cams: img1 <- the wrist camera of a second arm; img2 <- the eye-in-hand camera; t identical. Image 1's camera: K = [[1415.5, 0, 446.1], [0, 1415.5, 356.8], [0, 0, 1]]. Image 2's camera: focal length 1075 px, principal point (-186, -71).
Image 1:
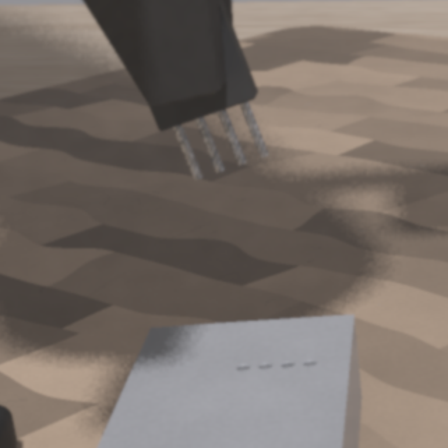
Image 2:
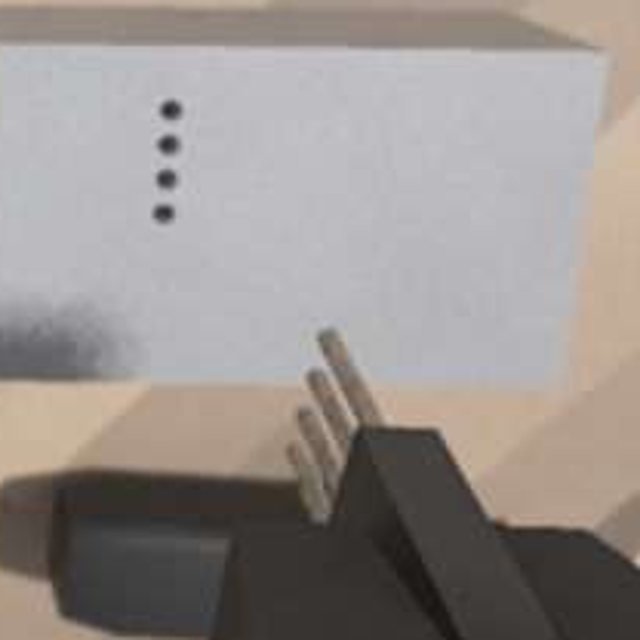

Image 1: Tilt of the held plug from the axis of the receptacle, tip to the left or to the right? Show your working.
Tip at (231, 167)
10 mm back along its center line: (206, 103)
If it were straight, that would be at (223, 100)
The difference has a component of 17.6 px to the left
At about 6.91 px/mm, that's 17.6 / 6.91 = 2.5 mm
Its back end leans asin(2.5 / 10) = 14° that way, so its tip points to the right
Answer: right
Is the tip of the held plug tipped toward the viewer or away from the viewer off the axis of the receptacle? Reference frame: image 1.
toward
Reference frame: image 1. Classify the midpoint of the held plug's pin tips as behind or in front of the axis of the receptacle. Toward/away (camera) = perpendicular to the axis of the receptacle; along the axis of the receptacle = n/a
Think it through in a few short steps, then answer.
Image 1: tip at (231, 167), receptacle at (276, 365)
Image 2: tip at (310, 394), receptacle at (167, 163)
Let g be the gap along the axis, d the offset away from image 1's camera, and s the offset to the right in image 1
s ≈ -3.2 mm
In image 1 it looks 30.0 mm out along the axis: 0.92 g + 0.39 d = 30.0
In image 2 it looks -2.5 mm across the axis (right is positive): -0.84 d + 0.55 s = -2.5
Solving: g = 32.2 mm, d = 0.9 mm
Answer: behind
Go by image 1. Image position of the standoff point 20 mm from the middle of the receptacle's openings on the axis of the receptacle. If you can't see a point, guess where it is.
(262, 244)
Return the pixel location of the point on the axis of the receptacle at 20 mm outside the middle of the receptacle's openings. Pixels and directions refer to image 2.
(249, 262)
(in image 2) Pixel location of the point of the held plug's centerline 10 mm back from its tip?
(375, 533)
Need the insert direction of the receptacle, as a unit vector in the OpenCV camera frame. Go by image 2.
[0.00, -0.17, 0.99]
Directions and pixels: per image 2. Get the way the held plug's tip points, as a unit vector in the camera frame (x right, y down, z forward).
[0.04, -0.42, 0.91]
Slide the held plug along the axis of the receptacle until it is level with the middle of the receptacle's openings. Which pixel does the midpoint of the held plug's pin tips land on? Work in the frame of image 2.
(160, 195)
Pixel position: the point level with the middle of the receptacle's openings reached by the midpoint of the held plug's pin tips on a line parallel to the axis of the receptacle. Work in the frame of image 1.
(255, 365)
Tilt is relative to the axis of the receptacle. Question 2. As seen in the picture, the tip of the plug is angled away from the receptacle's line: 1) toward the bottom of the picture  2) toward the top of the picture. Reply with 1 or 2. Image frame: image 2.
2
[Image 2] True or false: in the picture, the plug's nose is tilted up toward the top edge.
True
